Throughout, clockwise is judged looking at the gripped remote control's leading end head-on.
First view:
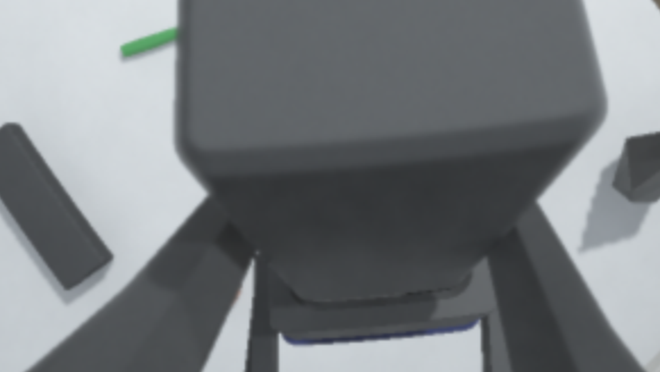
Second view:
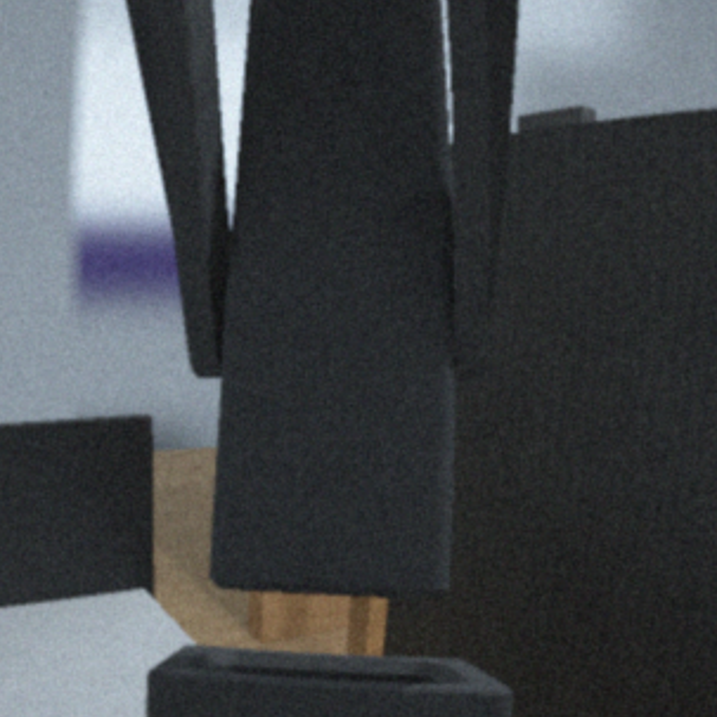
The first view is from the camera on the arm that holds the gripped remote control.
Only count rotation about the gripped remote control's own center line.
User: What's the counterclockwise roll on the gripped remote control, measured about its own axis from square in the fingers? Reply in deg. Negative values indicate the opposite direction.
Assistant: -10
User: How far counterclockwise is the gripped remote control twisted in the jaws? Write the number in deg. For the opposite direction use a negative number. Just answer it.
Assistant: -10
